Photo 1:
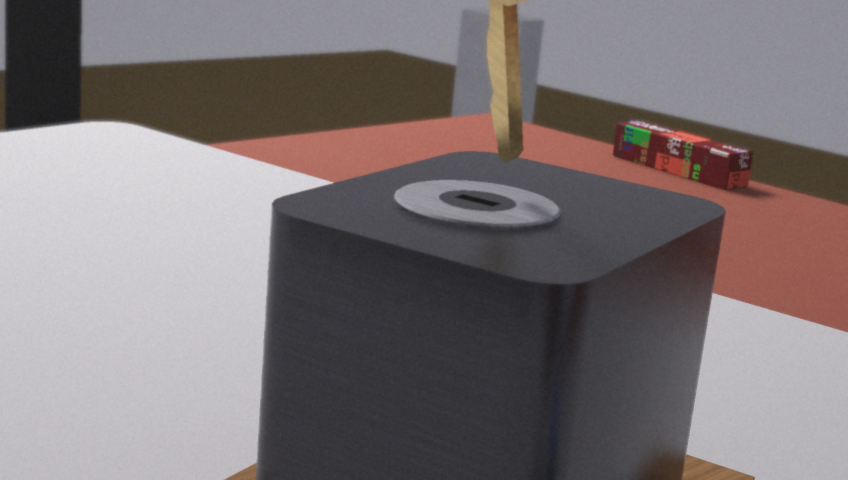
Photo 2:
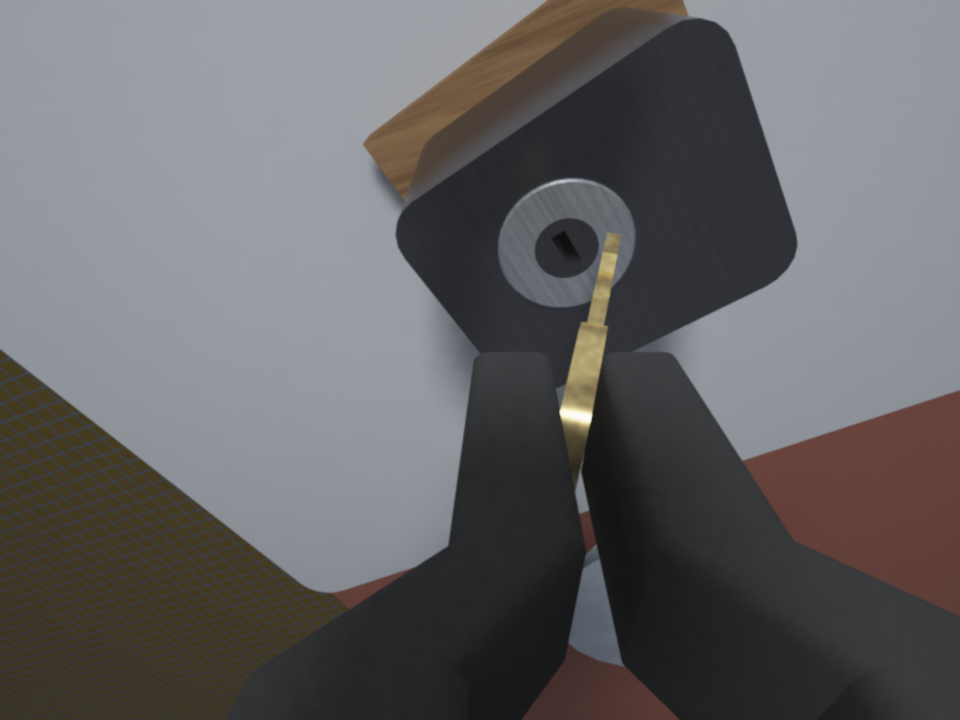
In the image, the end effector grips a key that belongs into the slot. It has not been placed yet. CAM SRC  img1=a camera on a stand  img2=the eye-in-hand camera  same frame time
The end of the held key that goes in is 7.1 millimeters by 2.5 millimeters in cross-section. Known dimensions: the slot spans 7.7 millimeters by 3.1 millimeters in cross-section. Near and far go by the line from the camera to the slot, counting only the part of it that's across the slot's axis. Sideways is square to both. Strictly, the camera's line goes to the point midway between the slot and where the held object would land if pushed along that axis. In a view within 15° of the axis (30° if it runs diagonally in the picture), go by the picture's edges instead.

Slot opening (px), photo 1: (477, 200)
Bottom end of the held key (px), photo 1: (508, 157)
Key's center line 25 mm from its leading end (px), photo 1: (501, 26)
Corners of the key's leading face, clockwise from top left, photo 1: (498, 156), (511, 152), (517, 158), (504, 162)
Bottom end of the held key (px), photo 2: (613, 238)
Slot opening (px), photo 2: (566, 249)
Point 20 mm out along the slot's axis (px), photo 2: (582, 296)
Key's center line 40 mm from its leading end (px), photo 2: (579, 402)
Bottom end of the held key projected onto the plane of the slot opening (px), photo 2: (607, 226)
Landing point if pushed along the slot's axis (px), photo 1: (504, 192)
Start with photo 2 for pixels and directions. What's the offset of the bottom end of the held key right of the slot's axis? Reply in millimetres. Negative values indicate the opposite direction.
9
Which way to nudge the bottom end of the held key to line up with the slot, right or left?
Left
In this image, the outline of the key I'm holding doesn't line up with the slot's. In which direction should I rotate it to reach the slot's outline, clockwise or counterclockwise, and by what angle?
Counterclockwise, 33°.
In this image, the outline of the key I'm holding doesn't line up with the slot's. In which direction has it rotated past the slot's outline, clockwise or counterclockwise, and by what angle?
Clockwise, 33°.
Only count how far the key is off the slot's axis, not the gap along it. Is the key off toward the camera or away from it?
toward
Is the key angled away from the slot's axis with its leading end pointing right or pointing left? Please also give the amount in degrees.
Right, 21 degrees
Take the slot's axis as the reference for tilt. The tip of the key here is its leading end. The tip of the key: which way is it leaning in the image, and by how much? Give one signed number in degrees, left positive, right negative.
-21°
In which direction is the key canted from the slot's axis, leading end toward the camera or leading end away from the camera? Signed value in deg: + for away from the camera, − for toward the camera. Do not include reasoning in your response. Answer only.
-4
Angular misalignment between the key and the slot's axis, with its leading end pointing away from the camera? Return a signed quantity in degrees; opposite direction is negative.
-4
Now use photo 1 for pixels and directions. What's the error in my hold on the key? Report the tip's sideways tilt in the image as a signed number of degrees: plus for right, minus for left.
8°
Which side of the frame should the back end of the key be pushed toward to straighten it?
Right
